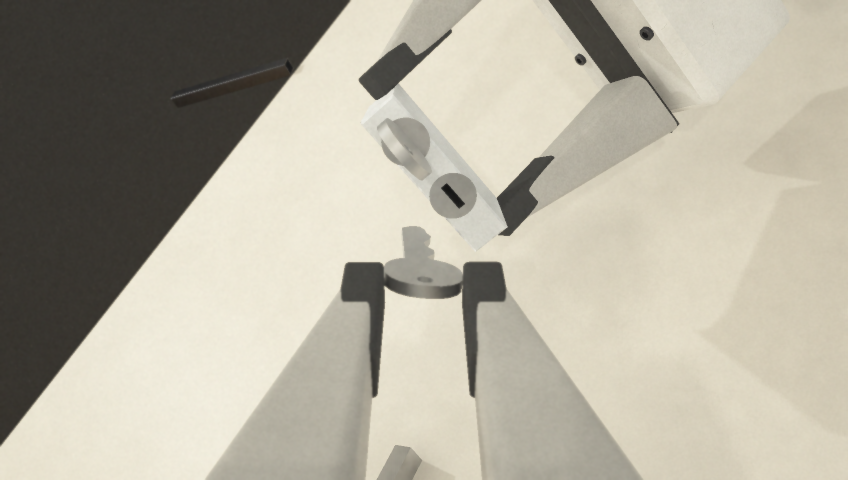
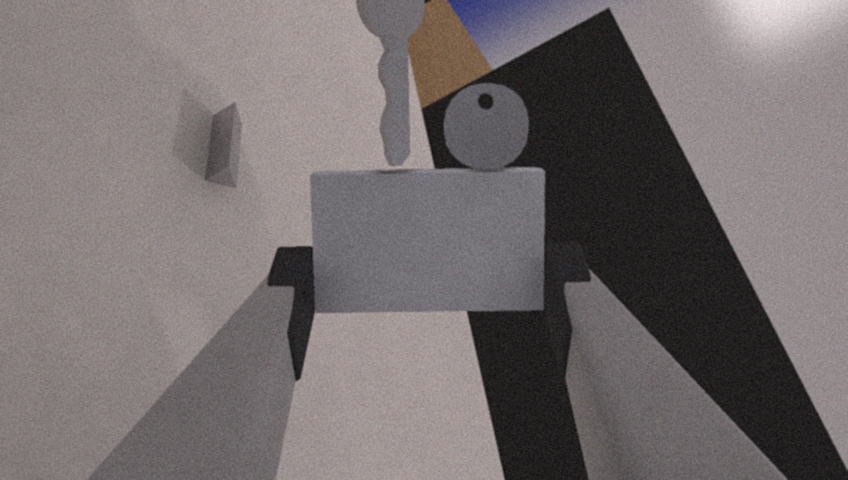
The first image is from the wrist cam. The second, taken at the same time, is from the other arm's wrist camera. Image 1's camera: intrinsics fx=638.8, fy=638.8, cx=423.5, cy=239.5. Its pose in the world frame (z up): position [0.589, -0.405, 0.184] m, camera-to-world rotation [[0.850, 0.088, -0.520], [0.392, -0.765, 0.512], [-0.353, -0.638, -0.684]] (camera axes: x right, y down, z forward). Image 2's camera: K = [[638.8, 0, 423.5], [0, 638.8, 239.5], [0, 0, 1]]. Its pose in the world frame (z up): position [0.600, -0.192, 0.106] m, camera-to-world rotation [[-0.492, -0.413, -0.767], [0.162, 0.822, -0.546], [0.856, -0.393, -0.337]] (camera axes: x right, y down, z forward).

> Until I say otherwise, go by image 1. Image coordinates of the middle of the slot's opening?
[453, 195]
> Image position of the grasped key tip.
[415, 229]
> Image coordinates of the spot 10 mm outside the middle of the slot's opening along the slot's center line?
[454, 205]
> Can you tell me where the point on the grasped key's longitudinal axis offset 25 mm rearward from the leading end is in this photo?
[419, 255]
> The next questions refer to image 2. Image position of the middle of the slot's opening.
[394, 170]
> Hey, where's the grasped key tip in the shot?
[395, 165]
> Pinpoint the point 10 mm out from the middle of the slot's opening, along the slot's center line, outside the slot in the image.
[393, 127]
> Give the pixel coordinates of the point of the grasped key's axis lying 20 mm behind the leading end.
[393, 88]
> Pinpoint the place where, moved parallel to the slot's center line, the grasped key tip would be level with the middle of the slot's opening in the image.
[395, 168]
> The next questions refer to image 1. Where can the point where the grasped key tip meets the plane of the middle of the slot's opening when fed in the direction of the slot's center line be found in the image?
[415, 228]
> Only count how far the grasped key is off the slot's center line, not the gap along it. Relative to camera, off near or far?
Far
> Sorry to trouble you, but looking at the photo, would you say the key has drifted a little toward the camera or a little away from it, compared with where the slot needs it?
away
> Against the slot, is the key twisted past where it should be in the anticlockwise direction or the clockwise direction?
anticlockwise
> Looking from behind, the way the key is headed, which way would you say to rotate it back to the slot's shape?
Clockwise.
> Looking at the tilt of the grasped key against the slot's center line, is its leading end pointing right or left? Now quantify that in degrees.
4° left
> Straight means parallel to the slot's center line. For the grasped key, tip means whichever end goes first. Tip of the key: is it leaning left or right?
Left.
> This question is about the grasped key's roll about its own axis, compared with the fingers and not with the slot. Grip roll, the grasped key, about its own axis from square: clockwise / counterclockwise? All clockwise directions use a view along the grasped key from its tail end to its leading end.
clockwise
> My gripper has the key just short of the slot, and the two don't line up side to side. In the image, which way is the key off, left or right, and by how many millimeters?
Left, 12.3 mm
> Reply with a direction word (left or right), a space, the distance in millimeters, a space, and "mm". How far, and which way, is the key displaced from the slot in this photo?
left 12.3 mm
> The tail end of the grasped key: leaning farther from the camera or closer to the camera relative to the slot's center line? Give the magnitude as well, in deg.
3° closer
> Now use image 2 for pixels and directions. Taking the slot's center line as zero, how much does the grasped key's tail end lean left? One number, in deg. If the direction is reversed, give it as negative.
0
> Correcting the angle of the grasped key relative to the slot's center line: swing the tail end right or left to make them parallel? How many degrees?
0°
